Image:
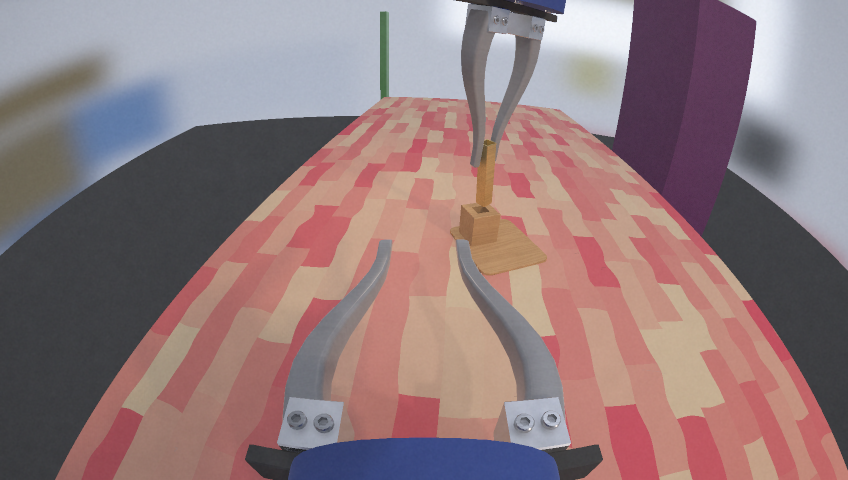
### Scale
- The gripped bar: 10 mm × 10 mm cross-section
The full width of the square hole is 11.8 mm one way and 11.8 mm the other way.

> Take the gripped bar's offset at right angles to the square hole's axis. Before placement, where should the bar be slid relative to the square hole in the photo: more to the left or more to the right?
It should be slid more to the left.
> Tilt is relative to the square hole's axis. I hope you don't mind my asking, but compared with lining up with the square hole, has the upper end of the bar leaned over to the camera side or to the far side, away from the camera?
Camera side
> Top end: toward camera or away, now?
toward
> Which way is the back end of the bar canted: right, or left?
It's canted left.
